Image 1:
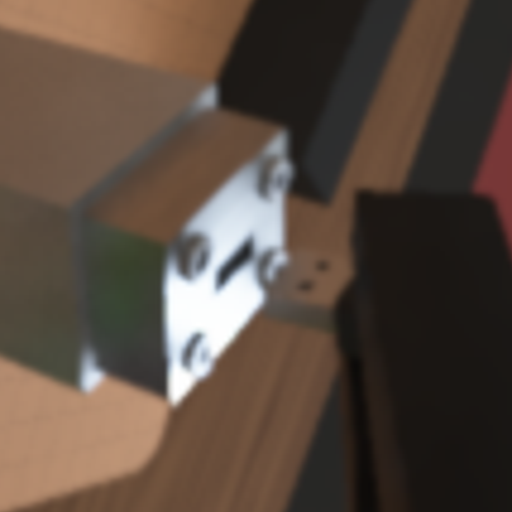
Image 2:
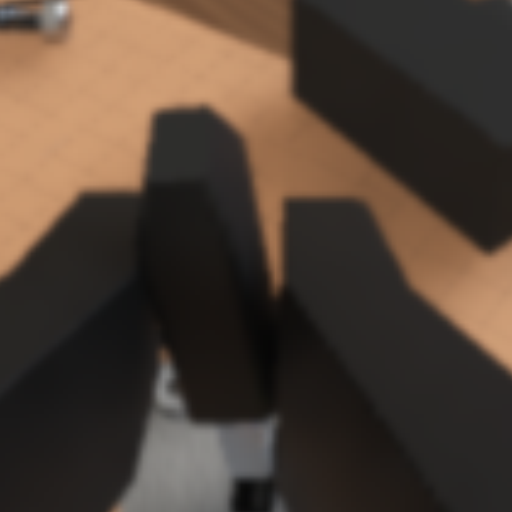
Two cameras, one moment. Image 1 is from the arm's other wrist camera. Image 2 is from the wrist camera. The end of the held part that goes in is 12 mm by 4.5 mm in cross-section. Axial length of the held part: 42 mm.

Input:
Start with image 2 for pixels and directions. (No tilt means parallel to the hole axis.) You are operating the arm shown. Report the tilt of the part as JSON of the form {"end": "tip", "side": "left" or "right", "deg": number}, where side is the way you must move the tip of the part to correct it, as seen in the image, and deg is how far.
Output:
{"end": "tip", "side": "left", "deg": 8}
